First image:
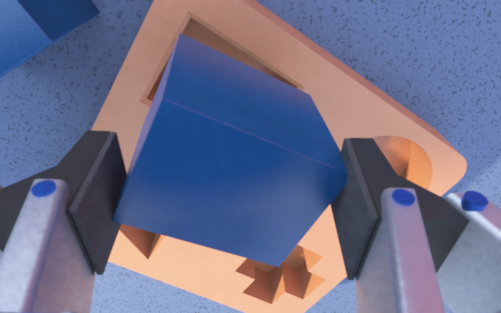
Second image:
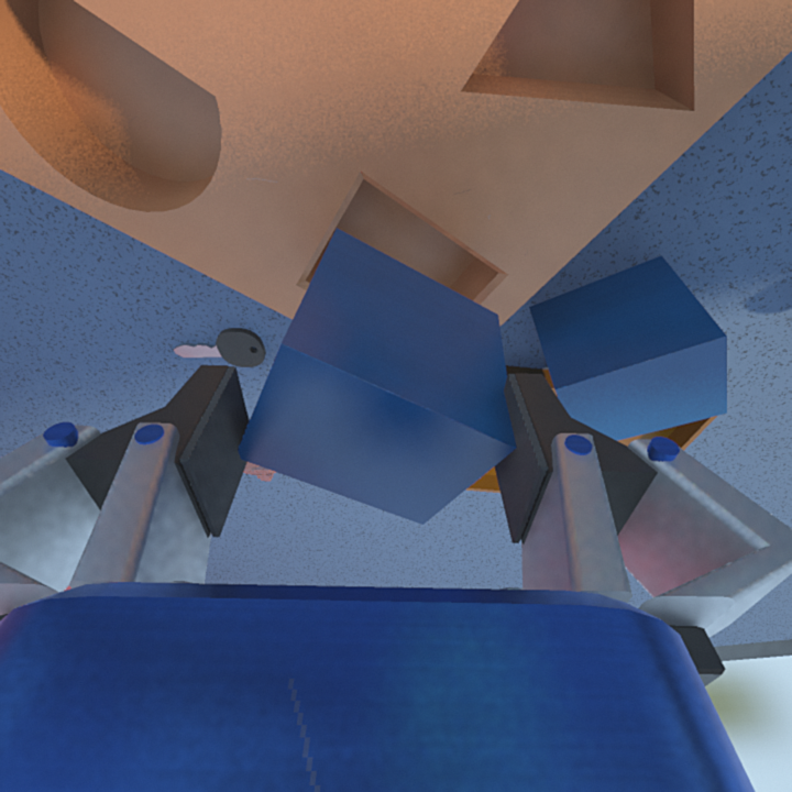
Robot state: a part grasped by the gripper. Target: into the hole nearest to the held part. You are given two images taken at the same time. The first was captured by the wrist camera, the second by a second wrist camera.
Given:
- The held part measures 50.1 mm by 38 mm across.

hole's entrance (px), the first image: x=221, y=94
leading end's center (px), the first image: x=225, y=110
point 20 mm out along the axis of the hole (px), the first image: x=220, y=115
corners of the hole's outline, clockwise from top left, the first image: x=190, y=18, x=298, y=88, x=247, y=155, x=145, y=100
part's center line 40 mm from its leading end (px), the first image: x=230, y=177
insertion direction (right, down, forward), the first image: [-0.03, -0.53, 0.84]
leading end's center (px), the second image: x=390, y=323
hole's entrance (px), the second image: x=400, y=280
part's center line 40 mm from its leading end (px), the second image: x=372, y=422
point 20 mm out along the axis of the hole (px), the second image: x=397, y=315
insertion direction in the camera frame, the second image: [0.04, -0.72, 0.70]
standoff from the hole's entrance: 21.1 mm
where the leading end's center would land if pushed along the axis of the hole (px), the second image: x=393, y=285
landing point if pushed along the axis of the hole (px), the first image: x=226, y=89

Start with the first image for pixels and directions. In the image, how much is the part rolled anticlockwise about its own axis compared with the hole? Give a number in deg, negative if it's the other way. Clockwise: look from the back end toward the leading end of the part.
6

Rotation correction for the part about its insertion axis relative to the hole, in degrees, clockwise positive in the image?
+6

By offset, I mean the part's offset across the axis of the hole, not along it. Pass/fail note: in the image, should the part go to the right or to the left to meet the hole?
To the left

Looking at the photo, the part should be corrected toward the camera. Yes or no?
No

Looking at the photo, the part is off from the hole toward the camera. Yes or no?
Yes

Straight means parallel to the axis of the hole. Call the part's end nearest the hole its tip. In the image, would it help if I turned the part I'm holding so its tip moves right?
Yes

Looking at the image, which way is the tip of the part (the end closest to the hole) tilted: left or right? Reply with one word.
left

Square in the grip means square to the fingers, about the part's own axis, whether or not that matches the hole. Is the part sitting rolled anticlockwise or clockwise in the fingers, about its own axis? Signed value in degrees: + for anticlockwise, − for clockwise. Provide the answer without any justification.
-26

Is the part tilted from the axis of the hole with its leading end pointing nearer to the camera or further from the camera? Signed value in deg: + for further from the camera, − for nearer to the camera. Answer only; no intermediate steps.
-2

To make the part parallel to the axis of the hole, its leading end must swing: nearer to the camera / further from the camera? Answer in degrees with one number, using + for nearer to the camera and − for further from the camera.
-2
